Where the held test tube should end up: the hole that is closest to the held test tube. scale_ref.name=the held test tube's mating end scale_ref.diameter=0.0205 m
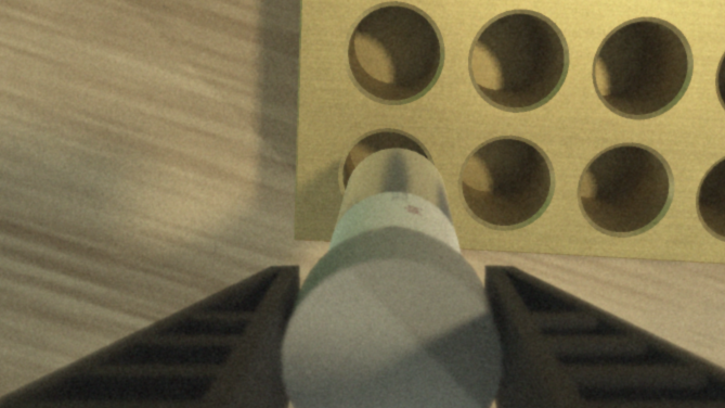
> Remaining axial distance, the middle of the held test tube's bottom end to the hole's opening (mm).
Can't tell exactly when looking along the axis: about 15 to 37 mm. A side view would settle it.
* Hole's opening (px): (387, 177)
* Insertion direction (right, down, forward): [0.00, -0.29, 0.96]
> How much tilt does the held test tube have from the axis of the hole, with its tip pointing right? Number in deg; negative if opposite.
0.5
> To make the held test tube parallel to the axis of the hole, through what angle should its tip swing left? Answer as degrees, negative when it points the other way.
0.5
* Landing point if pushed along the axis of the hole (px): (395, 168)
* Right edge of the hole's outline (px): (431, 177)
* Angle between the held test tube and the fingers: 0.9 deg
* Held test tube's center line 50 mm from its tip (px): (394, 270)
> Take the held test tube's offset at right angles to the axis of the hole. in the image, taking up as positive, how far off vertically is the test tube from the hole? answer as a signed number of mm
+2 mm
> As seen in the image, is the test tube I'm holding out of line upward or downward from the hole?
upward
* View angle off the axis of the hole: 12.0 deg
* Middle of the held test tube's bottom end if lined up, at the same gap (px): (386, 206)
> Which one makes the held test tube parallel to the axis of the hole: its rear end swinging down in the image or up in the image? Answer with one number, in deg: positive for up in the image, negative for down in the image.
-0.7
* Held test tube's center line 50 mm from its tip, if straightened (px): (397, 274)
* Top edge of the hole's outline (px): (386, 132)
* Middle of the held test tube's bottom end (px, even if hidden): (395, 197)
